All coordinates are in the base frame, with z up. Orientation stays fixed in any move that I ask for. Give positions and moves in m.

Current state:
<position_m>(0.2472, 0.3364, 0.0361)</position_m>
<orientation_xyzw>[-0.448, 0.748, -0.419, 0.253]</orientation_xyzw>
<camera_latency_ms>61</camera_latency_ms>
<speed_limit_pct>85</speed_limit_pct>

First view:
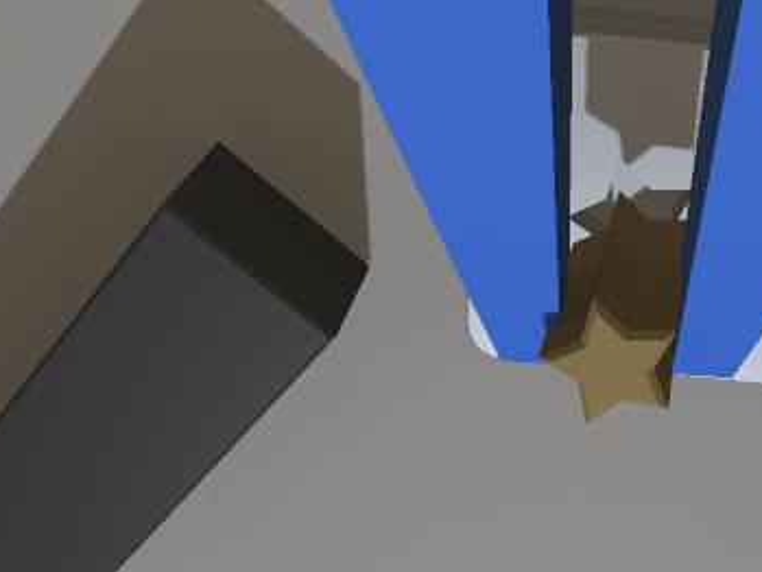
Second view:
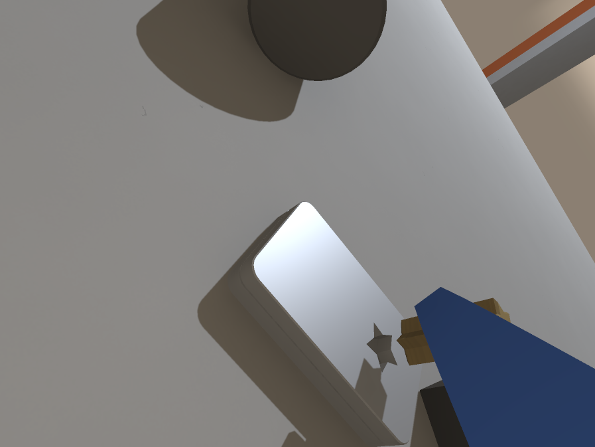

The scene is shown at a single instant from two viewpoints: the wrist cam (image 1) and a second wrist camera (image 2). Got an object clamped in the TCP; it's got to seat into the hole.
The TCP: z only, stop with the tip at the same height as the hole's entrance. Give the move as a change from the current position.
(0.0000, 0.0000, -0.0101)
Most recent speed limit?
85%
